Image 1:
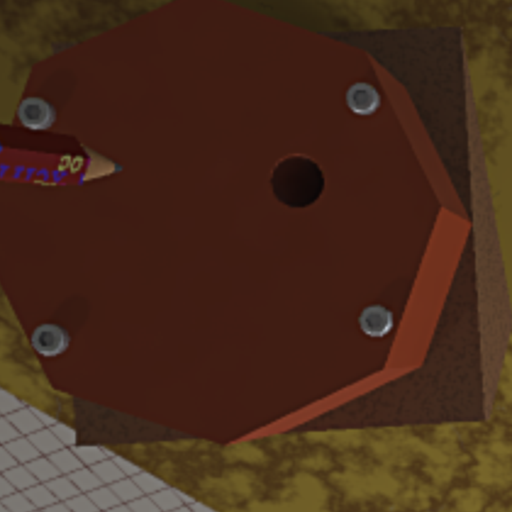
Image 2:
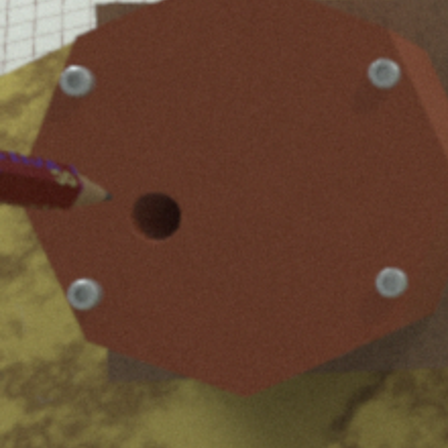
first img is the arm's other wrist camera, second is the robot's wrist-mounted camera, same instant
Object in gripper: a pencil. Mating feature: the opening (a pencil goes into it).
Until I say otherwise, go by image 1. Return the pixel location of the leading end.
(120, 168)
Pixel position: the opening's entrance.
(296, 181)
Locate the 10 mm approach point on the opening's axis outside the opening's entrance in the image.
(276, 173)
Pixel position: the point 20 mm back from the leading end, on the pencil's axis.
(37, 157)
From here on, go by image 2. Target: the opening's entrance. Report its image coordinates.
(155, 216)
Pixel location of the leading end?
(110, 197)
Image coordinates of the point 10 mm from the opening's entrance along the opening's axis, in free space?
(126, 217)
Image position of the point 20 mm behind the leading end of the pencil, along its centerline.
(32, 183)
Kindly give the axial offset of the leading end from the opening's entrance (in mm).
38.3 mm
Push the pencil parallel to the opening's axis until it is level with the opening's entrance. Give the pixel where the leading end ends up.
(221, 199)
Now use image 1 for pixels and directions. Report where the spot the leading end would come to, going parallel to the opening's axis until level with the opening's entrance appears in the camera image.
(227, 201)
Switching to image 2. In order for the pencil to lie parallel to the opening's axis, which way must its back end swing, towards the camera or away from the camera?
Away
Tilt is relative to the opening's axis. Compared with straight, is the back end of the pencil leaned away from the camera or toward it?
Toward the camera
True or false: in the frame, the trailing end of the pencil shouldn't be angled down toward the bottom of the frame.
False
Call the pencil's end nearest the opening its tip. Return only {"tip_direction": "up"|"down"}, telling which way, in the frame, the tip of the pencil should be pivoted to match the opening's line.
{"tip_direction": "up"}
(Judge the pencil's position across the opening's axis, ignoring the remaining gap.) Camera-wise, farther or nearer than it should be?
Nearer
